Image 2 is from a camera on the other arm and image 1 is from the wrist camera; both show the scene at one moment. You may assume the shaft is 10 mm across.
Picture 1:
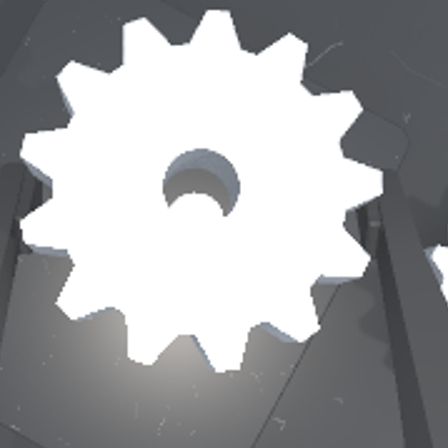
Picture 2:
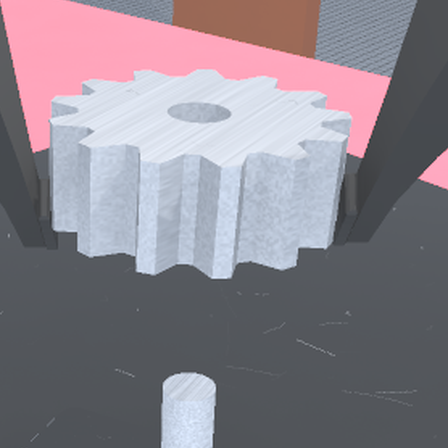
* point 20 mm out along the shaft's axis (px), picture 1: [197, 211]
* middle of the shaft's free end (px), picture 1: [195, 221]
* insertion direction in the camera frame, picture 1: [-0.01, 0.26, 0.97]
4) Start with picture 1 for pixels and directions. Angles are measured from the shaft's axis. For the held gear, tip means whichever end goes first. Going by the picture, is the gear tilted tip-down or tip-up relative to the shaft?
tip-down
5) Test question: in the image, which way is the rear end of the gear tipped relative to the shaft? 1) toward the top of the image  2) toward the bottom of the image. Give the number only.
1
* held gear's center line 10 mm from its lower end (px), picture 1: [198, 193]
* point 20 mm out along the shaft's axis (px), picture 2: [193, 290]
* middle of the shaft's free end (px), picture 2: [189, 386]
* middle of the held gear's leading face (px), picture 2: [192, 215]
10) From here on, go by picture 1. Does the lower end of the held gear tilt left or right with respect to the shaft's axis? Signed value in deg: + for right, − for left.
-2
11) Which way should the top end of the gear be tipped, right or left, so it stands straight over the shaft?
It should be tipped left.
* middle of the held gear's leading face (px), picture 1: [195, 202]
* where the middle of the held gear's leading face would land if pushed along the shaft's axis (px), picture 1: [191, 220]
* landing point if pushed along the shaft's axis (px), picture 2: [185, 386]
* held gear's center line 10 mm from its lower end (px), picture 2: [196, 156]
